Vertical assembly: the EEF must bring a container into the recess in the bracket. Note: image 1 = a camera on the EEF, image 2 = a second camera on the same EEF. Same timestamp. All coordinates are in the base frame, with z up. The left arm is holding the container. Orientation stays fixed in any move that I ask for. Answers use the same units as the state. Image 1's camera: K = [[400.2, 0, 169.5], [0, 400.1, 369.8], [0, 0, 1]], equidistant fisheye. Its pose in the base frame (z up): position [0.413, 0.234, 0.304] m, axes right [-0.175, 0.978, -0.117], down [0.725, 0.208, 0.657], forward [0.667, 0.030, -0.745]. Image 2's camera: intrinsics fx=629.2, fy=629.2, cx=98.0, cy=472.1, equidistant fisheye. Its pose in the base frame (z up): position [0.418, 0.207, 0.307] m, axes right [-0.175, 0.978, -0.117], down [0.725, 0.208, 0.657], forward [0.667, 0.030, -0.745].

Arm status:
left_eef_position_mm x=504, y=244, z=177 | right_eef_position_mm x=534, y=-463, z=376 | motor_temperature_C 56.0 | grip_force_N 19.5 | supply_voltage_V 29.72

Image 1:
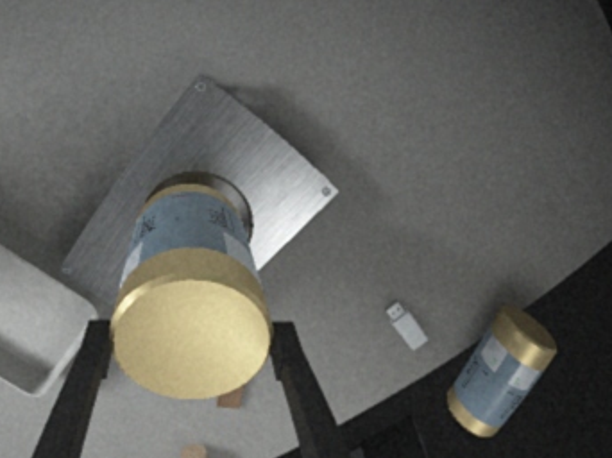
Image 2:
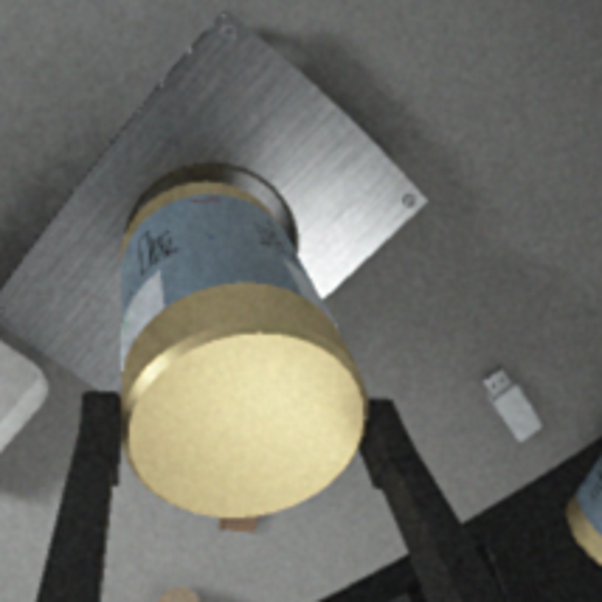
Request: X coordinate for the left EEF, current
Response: 504 mm
